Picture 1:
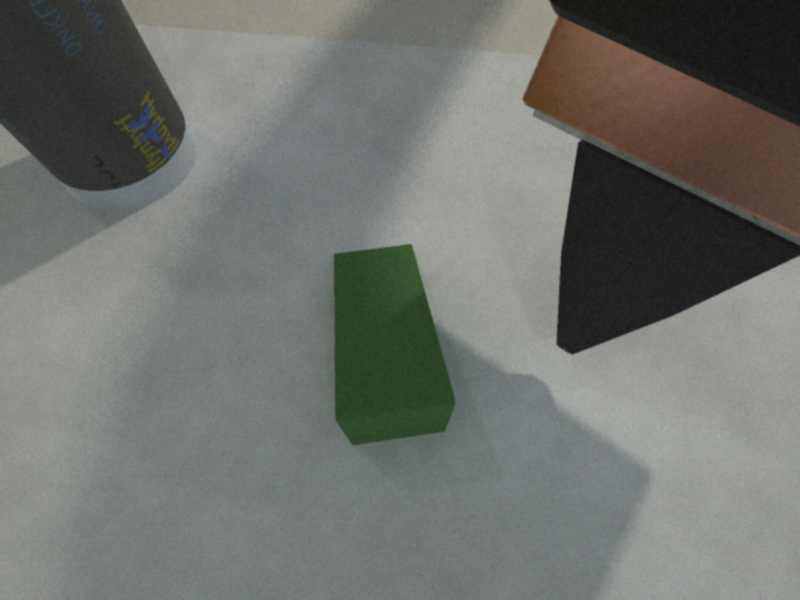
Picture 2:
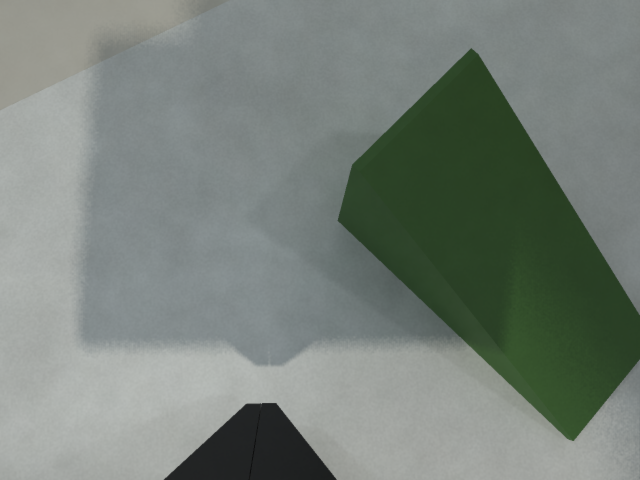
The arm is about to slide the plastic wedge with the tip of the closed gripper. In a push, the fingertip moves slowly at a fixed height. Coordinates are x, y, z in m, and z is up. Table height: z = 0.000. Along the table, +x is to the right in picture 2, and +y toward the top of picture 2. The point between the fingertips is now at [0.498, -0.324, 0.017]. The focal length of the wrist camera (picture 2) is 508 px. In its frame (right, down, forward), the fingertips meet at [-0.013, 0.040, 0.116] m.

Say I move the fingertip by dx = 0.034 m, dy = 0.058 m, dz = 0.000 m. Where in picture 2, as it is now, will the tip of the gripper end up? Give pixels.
[403, 175]

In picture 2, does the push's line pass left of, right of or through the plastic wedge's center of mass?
Left of it

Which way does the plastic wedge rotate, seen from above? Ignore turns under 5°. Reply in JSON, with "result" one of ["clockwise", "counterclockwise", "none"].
{"result": "clockwise"}

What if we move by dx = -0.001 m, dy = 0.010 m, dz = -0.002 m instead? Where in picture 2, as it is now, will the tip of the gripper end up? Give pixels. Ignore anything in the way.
[259, 369]
